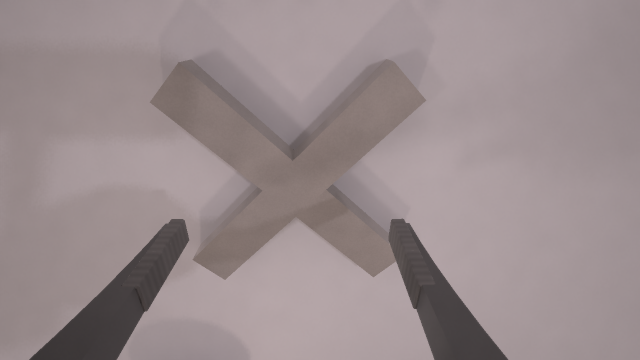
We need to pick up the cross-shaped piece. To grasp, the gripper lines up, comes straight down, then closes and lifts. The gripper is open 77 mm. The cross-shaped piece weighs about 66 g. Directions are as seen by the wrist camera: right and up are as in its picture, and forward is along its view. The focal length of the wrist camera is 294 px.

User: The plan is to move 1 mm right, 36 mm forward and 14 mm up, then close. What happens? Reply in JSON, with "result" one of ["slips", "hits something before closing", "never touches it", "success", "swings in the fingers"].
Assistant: {"result": "success"}

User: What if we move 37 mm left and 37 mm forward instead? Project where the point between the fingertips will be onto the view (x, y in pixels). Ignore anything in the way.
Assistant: (224, 217)

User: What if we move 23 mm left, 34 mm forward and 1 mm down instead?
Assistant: (249, 219)
